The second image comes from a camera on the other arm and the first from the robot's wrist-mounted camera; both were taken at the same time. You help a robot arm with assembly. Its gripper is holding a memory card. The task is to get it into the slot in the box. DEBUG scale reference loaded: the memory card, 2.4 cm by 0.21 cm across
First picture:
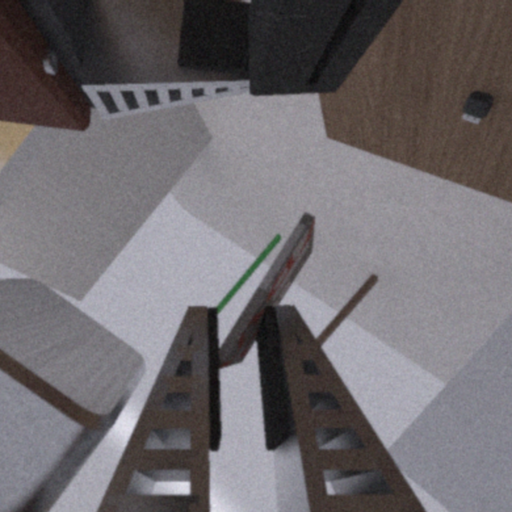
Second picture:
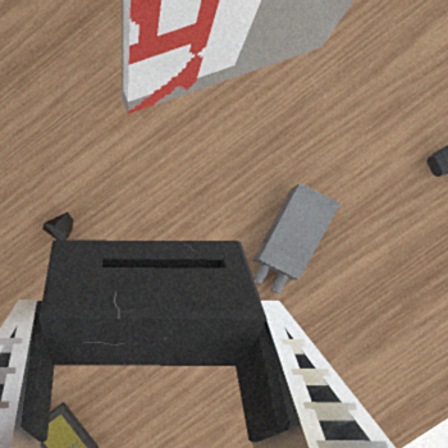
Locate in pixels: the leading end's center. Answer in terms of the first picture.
[309, 234]

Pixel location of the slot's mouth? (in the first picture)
[331, 50]

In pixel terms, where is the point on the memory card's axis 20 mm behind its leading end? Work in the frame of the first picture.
[257, 316]

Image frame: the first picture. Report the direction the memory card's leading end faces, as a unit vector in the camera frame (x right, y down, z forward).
[0.52, -0.85, -0.09]

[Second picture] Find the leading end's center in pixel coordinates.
[221, 74]

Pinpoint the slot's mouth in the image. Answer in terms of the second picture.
[163, 262]

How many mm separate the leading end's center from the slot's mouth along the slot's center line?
33.4 mm

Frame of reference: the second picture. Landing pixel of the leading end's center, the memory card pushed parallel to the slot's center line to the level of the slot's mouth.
[178, 273]

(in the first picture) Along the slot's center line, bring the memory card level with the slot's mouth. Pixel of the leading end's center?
[310, 59]

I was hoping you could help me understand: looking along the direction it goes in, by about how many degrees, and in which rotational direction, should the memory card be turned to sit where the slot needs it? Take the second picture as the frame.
19.2° clockwise

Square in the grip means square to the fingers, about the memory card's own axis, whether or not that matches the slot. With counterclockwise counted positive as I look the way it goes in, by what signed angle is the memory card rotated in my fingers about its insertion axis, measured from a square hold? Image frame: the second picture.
18.5°

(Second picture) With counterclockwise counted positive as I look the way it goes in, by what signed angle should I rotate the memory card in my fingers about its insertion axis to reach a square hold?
-18.5°

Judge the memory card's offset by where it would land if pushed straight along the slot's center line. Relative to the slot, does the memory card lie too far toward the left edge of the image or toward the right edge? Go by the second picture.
It lies too far toward the right edge.

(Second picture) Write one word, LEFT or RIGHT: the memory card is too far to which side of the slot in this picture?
RIGHT

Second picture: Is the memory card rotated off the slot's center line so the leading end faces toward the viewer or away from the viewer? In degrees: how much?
32.9° away

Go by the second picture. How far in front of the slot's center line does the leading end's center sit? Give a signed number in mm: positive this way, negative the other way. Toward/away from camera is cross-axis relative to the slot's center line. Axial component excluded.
+2.4

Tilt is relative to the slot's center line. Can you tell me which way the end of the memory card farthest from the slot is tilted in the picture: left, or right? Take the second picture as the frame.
Right
